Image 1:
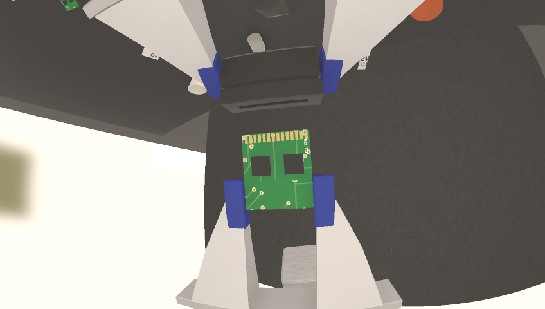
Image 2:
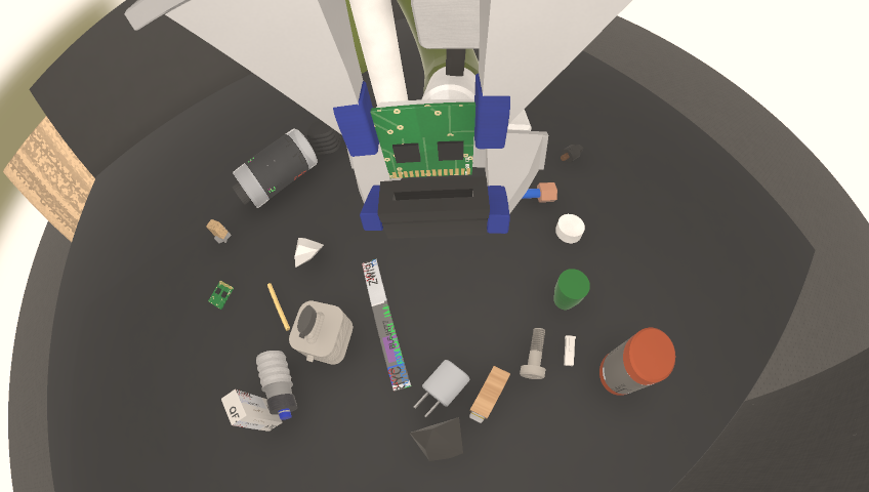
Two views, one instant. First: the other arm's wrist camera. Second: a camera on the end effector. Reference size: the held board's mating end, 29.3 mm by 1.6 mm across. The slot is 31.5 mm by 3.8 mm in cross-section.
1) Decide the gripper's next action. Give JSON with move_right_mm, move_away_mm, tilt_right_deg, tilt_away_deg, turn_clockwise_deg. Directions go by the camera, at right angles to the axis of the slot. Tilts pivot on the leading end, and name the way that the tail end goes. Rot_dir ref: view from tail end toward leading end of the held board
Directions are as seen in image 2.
{"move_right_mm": 0.0, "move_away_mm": 0.0, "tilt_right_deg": 0, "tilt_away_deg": 0, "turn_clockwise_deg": 0}
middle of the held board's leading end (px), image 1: (274, 132)
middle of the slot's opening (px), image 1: (272, 103)
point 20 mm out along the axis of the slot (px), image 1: (275, 148)
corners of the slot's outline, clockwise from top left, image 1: (237, 106), (308, 99), (308, 101), (240, 108)
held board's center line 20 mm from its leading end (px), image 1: (277, 178)
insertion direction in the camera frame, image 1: [-0.06, -1.00, 0.05]
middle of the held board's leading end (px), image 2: (430, 174)
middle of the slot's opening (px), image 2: (433, 194)
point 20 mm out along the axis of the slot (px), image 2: (429, 162)
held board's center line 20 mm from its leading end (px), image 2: (426, 136)
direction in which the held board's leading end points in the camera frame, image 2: [0.06, 0.41, 0.91]
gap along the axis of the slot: 12.9 mm
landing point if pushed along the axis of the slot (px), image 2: (433, 194)
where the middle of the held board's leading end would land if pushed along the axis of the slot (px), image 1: (272, 103)
